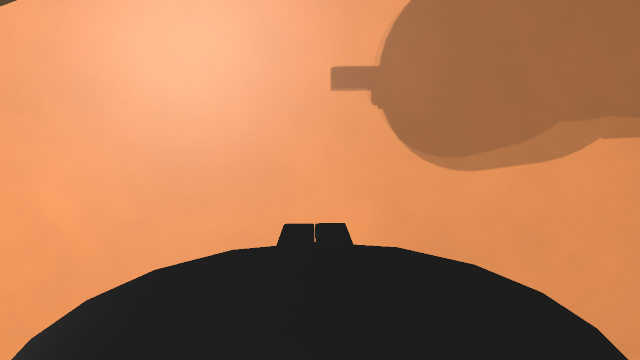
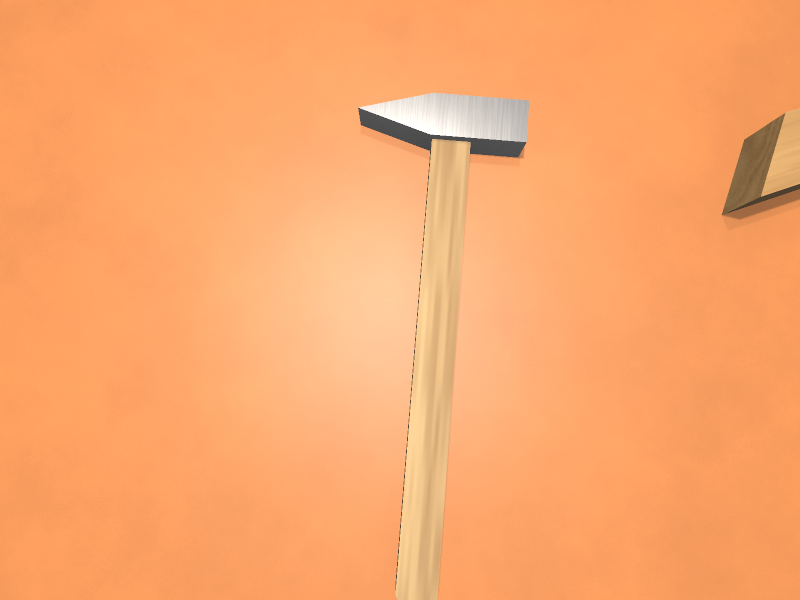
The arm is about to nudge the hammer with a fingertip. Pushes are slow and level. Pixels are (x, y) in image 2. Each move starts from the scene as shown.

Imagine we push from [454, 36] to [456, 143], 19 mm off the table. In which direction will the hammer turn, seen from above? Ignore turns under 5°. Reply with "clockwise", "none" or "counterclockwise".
none

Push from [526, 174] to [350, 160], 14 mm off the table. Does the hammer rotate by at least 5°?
Yes

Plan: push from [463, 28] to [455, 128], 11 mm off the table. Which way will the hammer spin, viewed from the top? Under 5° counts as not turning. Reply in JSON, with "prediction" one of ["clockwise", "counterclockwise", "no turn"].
{"prediction": "no turn"}

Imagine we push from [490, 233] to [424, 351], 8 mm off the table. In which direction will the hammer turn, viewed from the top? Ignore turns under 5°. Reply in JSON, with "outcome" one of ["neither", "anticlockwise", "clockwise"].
{"outcome": "clockwise"}

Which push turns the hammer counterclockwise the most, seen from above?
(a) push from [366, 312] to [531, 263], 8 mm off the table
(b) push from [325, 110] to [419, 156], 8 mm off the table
(a)
